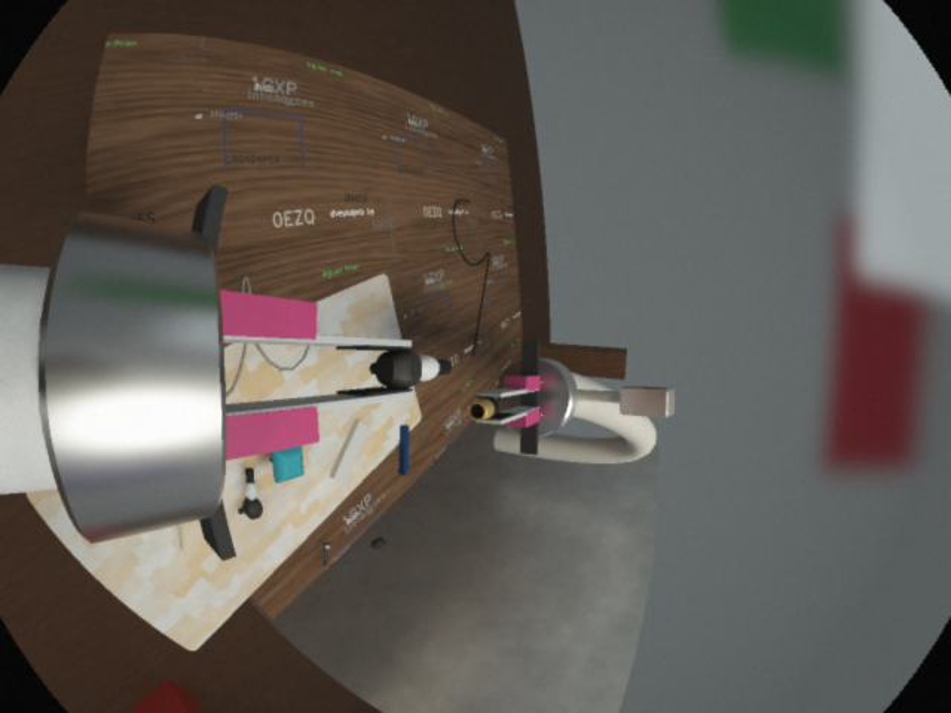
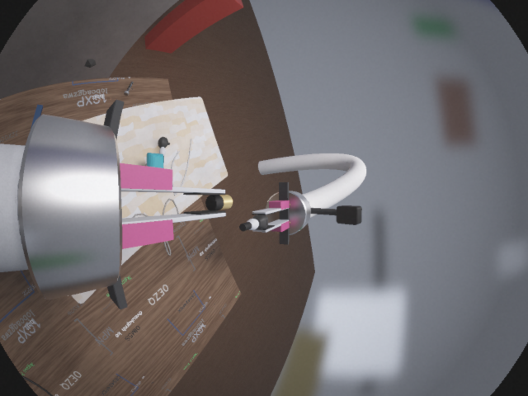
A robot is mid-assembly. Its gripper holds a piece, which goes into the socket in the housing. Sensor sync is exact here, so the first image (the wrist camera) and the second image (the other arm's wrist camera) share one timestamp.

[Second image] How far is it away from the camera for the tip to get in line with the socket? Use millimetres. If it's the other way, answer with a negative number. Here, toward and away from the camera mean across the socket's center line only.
-10.9
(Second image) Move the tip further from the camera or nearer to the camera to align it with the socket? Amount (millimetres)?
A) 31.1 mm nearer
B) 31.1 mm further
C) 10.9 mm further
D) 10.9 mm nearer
D
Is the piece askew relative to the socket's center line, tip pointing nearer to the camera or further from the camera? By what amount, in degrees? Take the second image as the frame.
0 deg
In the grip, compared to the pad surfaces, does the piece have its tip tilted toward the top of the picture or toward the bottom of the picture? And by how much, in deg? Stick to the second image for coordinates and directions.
0 deg
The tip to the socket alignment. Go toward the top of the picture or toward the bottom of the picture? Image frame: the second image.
up
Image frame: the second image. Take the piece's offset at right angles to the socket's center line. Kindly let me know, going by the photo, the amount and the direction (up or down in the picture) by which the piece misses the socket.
Down, 30.3 mm
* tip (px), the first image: [445, 366]
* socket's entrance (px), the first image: [477, 411]
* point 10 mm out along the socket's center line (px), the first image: [470, 413]
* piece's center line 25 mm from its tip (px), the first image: [421, 367]
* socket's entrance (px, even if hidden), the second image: [227, 201]
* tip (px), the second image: [242, 227]
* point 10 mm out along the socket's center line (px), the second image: [232, 201]
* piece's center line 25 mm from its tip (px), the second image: [253, 224]
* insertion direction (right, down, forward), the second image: [-0.44, 0.03, -0.90]
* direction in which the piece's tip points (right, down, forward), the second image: [-0.44, 0.03, -0.90]
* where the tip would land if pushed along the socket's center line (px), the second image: [224, 233]
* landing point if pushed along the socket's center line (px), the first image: [471, 365]
